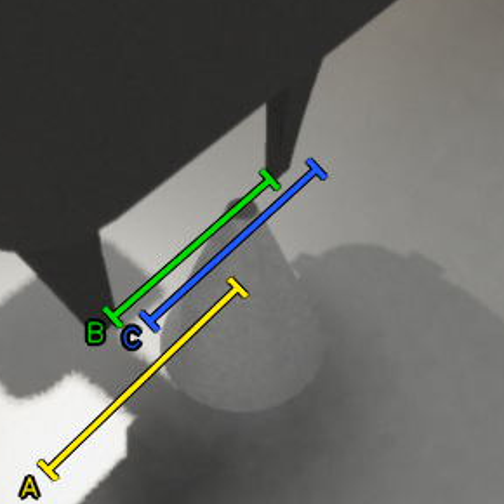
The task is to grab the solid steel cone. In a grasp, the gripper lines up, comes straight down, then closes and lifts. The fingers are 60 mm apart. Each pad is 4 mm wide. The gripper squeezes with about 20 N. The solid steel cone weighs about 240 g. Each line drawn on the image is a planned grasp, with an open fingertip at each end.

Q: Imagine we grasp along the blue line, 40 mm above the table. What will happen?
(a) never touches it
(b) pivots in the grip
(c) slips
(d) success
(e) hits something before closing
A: d
